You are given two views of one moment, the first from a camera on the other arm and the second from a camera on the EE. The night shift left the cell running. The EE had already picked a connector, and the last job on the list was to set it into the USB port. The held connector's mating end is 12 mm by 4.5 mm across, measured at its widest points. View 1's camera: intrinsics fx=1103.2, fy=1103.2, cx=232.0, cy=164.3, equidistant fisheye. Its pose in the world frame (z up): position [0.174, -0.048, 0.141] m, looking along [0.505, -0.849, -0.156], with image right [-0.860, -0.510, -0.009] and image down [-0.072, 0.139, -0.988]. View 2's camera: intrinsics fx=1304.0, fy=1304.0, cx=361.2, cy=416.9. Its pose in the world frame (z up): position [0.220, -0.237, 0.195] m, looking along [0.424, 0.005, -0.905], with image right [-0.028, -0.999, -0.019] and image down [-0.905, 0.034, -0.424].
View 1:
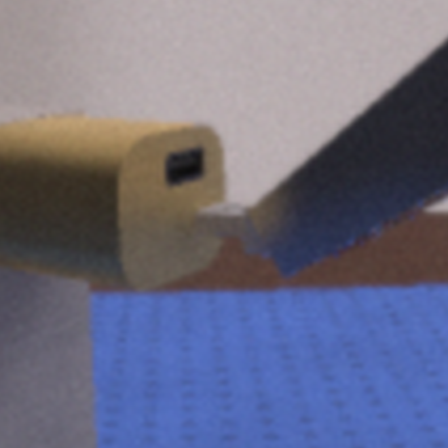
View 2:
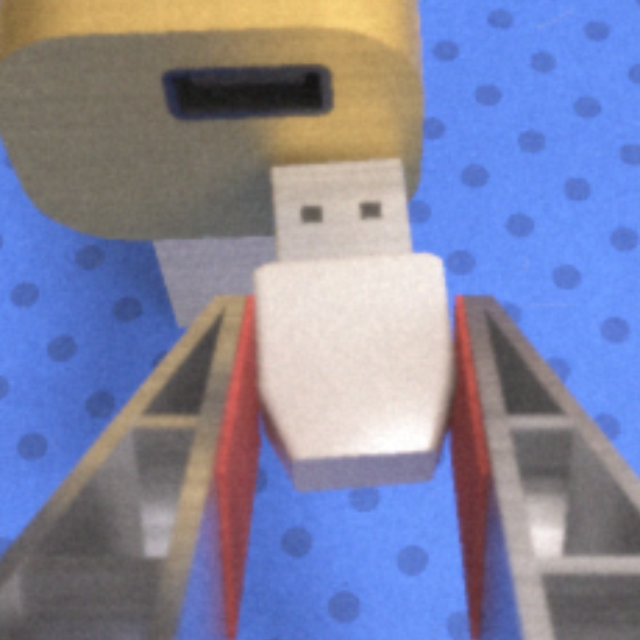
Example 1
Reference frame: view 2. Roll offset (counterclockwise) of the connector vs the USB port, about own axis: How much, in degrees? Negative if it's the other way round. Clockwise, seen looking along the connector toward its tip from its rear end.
-1

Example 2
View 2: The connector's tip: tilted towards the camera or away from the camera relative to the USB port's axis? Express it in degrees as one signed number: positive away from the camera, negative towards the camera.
+1

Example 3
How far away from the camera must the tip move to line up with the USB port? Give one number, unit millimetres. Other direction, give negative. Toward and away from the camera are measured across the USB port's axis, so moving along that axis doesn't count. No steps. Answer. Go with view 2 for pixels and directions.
-11.1

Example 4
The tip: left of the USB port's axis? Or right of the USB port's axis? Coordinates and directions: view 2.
Right

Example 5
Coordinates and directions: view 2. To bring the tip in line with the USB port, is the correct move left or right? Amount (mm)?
7.7 mm left

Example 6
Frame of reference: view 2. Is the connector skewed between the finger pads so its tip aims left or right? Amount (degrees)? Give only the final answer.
5° left
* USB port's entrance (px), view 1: (185, 166)
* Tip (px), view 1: (207, 217)
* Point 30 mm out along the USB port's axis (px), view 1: (322, 178)
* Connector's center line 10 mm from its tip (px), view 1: (251, 221)
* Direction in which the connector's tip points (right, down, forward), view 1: [-0.89, -0.05, 0.46]
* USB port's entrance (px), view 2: (249, 92)
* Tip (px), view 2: (336, 175)
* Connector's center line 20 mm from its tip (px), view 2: (354, 364)
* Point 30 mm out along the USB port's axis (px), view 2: (245, 411)
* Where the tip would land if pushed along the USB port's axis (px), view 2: (336, 171)
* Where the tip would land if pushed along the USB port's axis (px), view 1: (205, 217)

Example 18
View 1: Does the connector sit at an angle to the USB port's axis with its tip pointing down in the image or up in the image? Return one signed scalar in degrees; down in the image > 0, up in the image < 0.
+1

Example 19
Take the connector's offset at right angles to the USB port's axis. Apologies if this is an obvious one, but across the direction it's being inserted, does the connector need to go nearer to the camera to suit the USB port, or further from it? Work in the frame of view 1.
nearer

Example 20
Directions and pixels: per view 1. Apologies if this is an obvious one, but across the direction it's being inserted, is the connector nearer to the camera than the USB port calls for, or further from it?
further

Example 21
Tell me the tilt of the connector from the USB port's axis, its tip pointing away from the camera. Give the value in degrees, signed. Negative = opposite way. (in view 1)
-3

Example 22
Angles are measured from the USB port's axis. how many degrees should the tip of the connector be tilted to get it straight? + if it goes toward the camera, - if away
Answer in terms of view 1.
-3°
